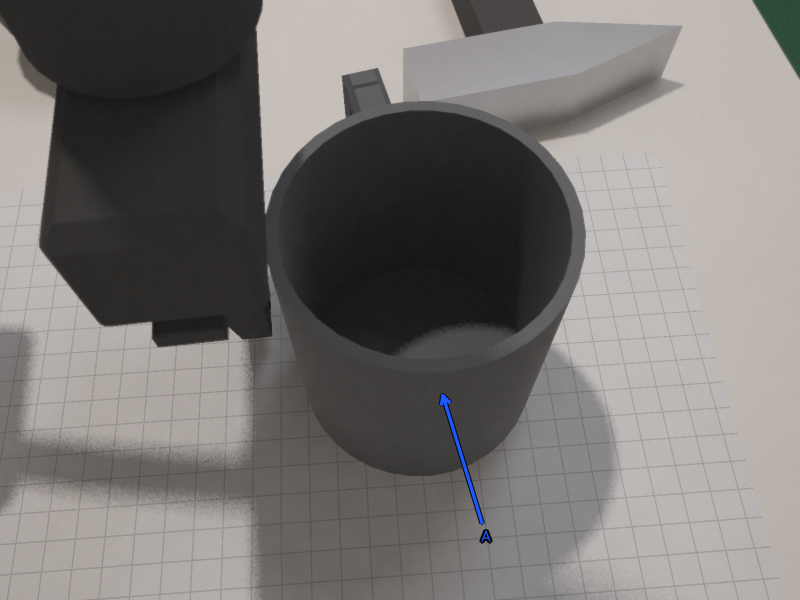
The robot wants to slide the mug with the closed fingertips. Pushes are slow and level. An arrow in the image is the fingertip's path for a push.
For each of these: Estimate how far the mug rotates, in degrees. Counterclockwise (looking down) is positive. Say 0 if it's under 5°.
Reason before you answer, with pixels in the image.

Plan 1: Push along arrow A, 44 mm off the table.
Center of mass: (414, 300)
Path: (482, 522) to (442, 395)
Looking along the push, its line passes 1 mm left of the center of mass.
That leaves almost no lever to turn it.
Answer: 0
